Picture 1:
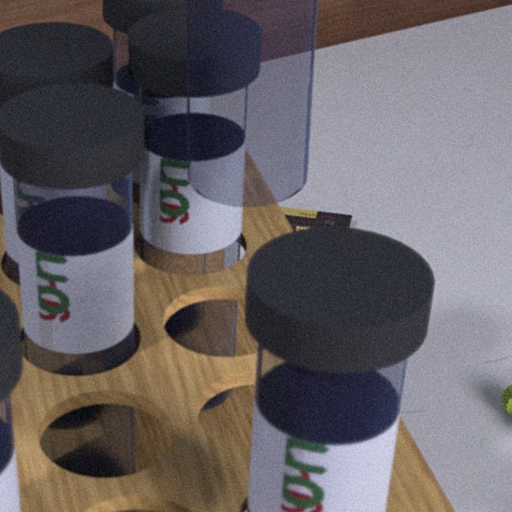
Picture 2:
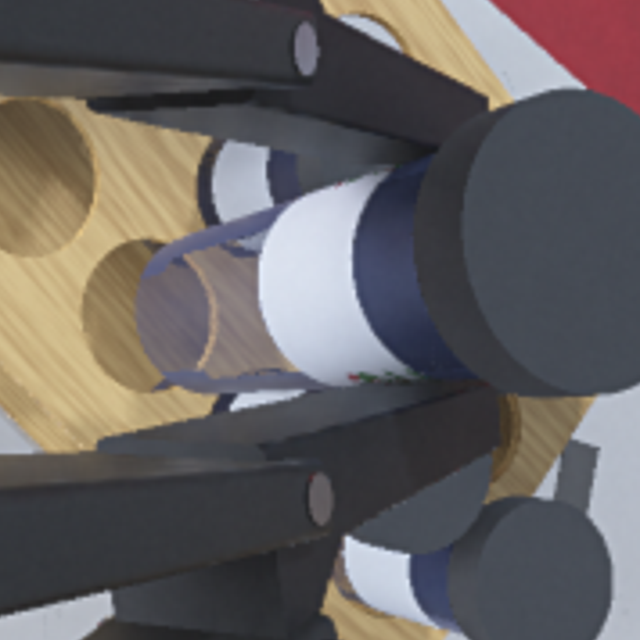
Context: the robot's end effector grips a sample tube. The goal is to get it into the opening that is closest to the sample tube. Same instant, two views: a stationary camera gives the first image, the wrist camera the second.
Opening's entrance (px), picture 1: [224, 320]
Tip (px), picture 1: [247, 178]
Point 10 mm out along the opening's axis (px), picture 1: [225, 288]
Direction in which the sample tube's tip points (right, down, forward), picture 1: [0.08, 0.77, 0.63]
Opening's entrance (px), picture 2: [150, 316]
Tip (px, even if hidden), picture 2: [204, 314]
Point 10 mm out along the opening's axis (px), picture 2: [166, 315]
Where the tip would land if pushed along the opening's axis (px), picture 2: [131, 317]
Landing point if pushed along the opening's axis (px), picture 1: [239, 325]
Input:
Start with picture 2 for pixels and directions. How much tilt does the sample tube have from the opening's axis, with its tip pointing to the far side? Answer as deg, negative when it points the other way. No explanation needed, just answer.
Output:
0
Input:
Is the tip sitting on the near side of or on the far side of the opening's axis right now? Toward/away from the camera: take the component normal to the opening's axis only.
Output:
Near side
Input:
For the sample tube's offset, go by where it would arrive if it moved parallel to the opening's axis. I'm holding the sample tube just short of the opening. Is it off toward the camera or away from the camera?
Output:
It's off toward the camera.
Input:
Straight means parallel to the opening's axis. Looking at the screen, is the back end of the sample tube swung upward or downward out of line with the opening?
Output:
upward
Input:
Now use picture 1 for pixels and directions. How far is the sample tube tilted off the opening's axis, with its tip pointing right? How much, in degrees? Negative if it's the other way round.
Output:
1
